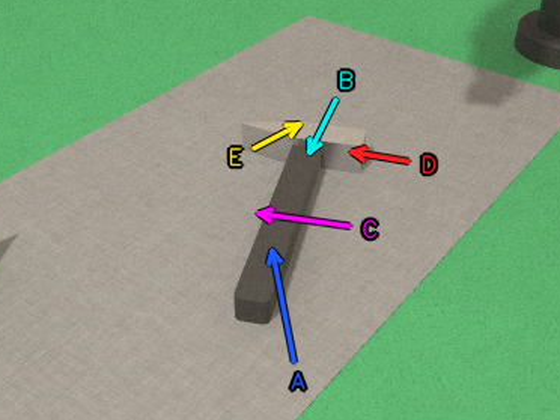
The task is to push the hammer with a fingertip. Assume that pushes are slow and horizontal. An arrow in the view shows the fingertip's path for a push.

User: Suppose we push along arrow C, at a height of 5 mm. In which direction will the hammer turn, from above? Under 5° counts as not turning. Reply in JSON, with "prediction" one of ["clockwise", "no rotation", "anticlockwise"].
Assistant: {"prediction": "clockwise"}
